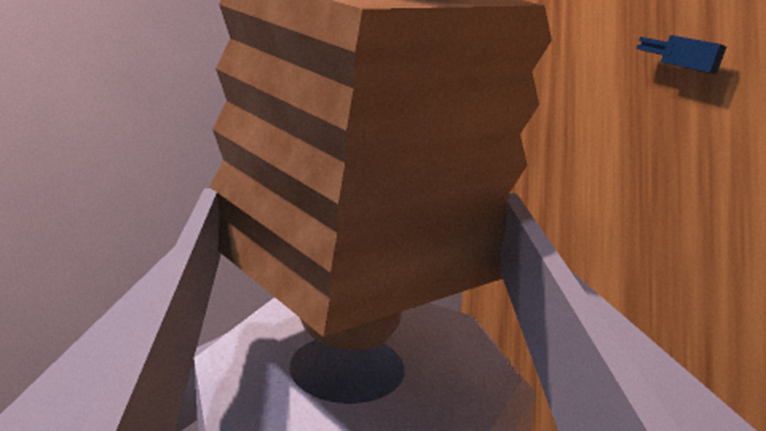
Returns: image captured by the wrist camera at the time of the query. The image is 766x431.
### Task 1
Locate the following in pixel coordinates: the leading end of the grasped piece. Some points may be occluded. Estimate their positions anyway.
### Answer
(346, 325)

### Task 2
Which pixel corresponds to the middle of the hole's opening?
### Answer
(346, 366)

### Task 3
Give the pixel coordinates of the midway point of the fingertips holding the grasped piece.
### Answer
(358, 213)

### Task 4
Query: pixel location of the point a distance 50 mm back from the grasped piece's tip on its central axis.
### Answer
(381, 38)

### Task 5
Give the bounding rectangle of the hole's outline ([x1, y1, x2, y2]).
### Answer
[289, 335, 404, 403]

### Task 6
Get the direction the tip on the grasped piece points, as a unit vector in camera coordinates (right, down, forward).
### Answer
[-0.09, 0.94, 0.34]

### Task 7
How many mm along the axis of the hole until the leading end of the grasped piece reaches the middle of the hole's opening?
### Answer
4.0 mm

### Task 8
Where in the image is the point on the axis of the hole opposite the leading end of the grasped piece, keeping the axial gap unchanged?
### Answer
(347, 346)

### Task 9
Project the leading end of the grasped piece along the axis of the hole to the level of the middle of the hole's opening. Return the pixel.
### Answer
(346, 344)

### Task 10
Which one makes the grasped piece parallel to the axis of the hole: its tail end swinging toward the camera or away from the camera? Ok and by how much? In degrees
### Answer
Toward, 1 degree

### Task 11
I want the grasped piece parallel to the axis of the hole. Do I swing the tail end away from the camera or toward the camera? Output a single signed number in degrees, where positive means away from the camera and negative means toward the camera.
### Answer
-1

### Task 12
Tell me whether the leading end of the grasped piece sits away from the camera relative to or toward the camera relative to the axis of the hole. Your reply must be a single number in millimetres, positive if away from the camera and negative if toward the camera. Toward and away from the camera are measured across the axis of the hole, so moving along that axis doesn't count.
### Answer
+6.5

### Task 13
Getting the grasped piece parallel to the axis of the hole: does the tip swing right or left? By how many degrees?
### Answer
Right, 5 degrees

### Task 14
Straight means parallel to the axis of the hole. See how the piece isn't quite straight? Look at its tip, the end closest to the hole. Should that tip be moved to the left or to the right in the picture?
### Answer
Right

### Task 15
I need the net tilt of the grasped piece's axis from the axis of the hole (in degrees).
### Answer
5 degrees
